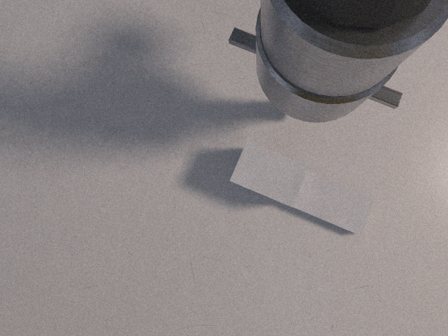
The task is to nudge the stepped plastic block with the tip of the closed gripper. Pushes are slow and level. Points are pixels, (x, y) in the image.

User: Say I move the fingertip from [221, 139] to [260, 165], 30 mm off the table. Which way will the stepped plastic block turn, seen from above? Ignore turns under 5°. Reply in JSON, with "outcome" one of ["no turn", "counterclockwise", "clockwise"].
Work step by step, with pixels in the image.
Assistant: In the image, it goes mostly right.
The center of mass is at [286, 182].
The push's line passes through the center of mass.
Pushing right, through the center of mass, slides it with almost no turn.
Answer: {"outcome": "no turn"}
